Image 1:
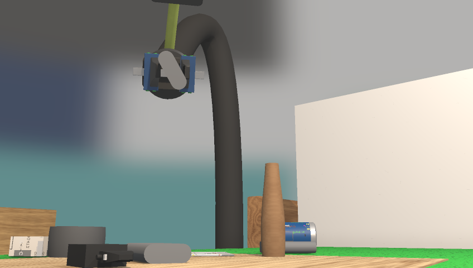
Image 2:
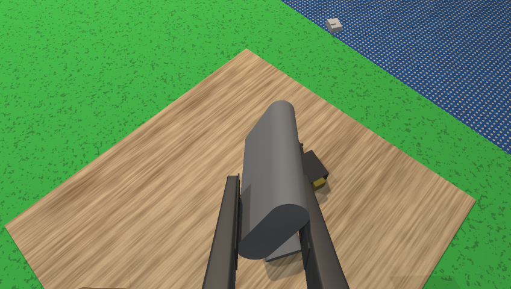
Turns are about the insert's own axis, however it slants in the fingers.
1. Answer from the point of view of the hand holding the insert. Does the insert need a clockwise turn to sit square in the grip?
no

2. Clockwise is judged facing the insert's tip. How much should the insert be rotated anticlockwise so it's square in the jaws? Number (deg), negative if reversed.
-31
